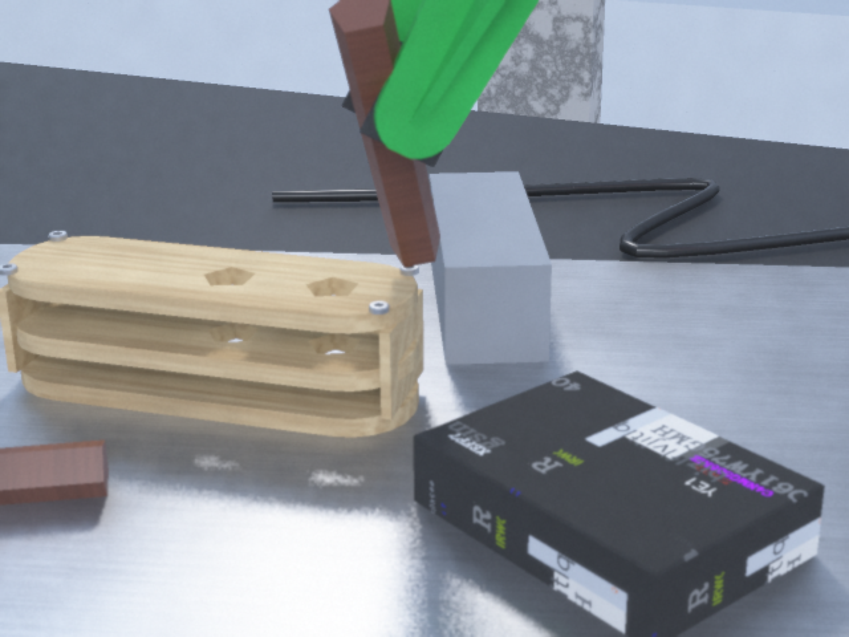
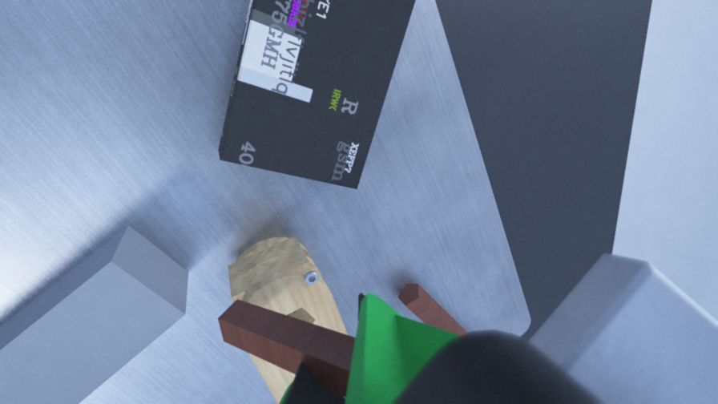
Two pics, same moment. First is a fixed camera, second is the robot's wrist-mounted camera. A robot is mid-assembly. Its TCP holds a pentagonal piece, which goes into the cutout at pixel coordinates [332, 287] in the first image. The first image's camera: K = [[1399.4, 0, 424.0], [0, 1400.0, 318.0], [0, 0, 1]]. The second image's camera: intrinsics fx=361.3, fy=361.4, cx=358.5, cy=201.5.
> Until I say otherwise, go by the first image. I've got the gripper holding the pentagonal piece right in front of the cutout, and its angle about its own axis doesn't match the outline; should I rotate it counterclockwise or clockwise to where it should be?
Rotate it 4° clockwise.

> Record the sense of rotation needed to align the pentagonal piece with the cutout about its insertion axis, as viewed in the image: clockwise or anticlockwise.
clockwise

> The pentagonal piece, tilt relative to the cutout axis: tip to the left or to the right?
right

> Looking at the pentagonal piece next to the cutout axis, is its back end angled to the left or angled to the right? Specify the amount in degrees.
left, 9°

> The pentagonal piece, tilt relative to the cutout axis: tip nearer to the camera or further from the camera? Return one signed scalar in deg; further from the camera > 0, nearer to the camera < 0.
33

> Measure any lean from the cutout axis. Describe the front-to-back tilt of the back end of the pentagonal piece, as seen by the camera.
Leaning toward the camera

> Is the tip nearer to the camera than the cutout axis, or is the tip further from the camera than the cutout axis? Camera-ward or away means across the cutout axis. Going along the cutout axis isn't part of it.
further

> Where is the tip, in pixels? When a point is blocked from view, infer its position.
(416, 247)

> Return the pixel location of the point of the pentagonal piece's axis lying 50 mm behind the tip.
(390, 134)

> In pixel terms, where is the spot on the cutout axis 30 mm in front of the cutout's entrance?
(328, 187)

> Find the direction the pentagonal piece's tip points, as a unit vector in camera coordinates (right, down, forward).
[0.13, 0.55, 0.83]

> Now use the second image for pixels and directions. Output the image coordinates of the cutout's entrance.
(296, 323)

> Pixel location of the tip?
(235, 320)

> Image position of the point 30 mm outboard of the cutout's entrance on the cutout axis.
(316, 377)

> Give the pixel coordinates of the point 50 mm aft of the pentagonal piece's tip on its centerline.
(340, 361)

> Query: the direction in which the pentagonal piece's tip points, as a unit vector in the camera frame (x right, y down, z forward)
[-0.80, -0.03, 0.60]

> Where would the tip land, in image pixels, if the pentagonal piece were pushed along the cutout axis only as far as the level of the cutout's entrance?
(234, 309)

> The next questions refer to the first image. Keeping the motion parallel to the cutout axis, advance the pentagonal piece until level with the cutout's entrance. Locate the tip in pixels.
(416, 270)
